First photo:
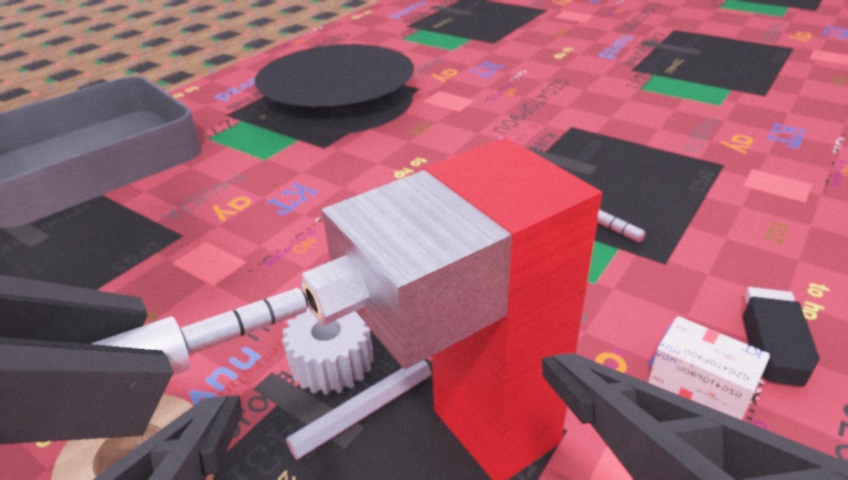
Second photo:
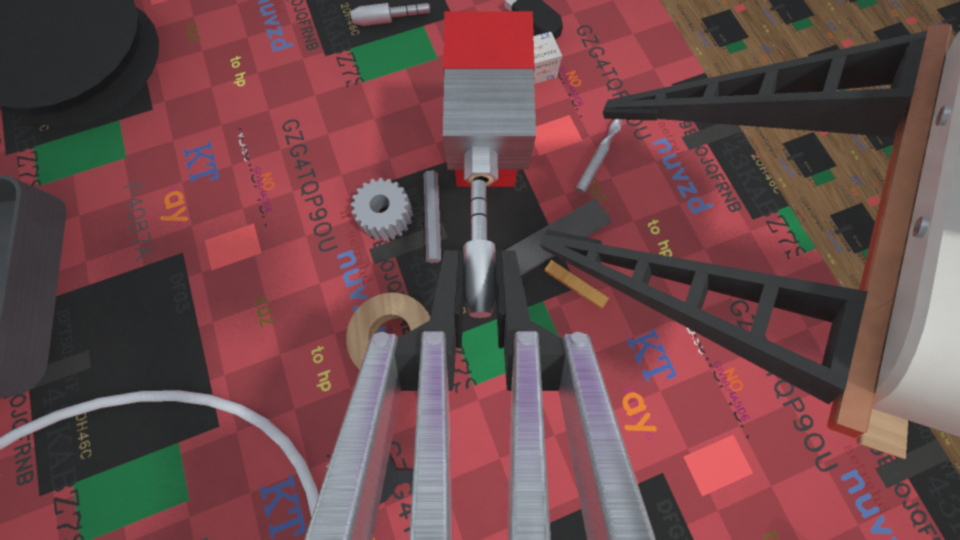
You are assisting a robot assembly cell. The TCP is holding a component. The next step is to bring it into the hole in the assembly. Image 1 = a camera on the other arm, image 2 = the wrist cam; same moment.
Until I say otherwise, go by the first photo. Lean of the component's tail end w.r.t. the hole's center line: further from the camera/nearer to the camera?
nearer

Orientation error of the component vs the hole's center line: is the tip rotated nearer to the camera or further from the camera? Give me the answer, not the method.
further

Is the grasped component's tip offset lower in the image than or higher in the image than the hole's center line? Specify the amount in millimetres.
higher, 1.0 mm

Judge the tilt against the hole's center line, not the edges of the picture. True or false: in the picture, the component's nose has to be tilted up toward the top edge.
True

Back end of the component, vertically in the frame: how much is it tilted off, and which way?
4.1°, up
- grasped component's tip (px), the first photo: [304, 299]
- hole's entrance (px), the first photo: [311, 300]
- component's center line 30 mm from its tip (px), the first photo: [180, 343]
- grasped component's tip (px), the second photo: [478, 182]
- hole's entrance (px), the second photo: [481, 179]
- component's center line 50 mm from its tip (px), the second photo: [480, 294]
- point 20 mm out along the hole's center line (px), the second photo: [481, 223]
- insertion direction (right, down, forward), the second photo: [0.00, -0.96, 0.26]
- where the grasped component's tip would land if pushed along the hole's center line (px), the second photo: [478, 179]
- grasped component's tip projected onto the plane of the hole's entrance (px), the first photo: [309, 297]
